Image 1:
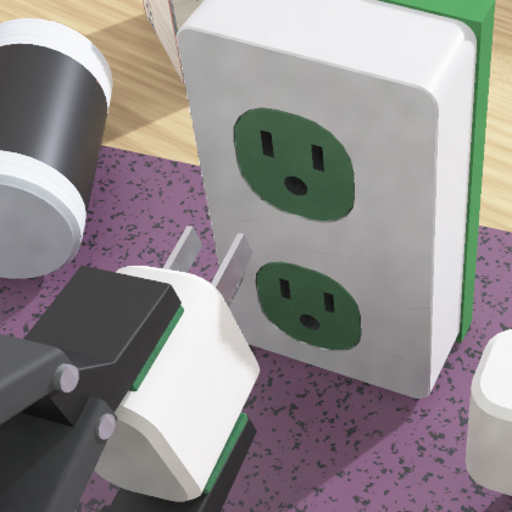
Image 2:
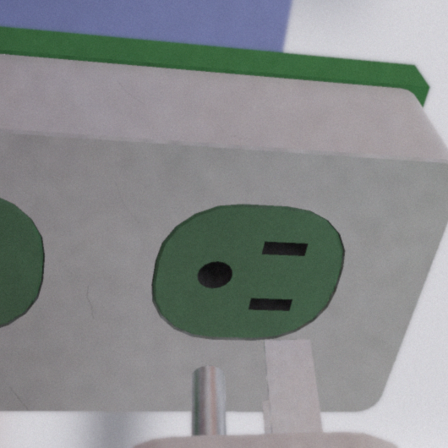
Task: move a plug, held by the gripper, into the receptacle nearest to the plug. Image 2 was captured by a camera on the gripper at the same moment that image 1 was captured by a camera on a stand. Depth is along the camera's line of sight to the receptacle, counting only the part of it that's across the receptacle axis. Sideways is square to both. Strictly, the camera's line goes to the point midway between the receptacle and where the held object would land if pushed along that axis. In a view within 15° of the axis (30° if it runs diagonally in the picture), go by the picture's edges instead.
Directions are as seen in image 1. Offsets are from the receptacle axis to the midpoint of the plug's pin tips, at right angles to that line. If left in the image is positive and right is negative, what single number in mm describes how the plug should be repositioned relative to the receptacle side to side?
-2 mm
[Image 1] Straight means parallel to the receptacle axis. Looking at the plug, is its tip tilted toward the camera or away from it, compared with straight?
toward
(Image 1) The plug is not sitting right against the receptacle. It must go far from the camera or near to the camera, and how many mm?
Near to the camera, by 6 mm.
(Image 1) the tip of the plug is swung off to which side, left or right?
left
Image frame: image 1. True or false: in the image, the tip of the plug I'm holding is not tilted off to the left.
False
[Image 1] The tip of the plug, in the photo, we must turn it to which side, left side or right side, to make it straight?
right
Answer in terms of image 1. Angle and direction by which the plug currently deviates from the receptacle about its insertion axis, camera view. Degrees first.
10° counterclockwise
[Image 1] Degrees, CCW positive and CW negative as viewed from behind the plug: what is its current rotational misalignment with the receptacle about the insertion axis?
10°
